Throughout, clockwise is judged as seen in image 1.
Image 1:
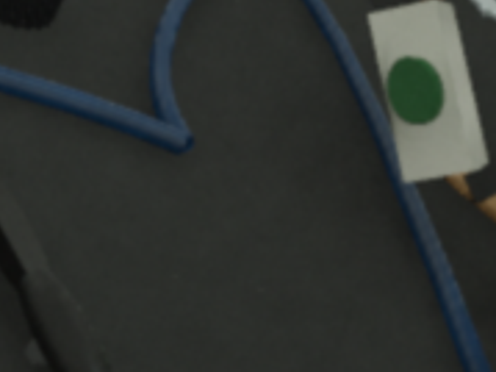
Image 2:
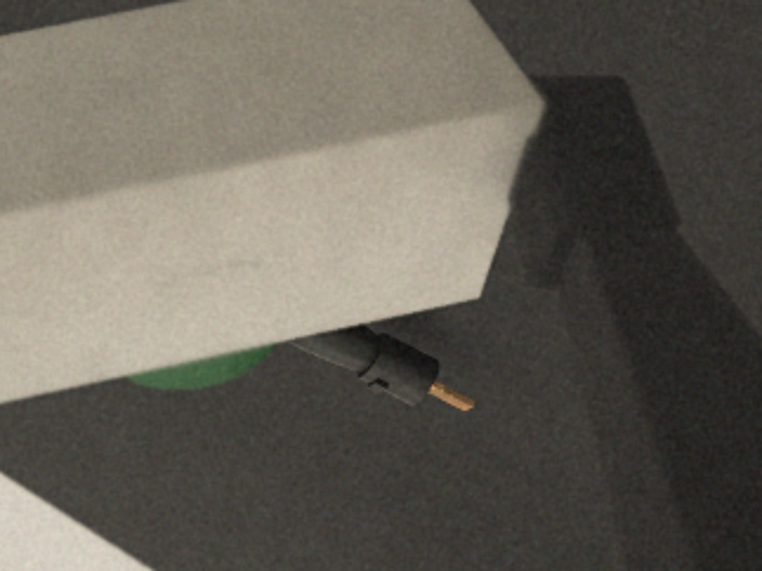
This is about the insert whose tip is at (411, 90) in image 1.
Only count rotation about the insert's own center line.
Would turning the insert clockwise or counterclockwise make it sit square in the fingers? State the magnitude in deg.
15.6° counterclockwise
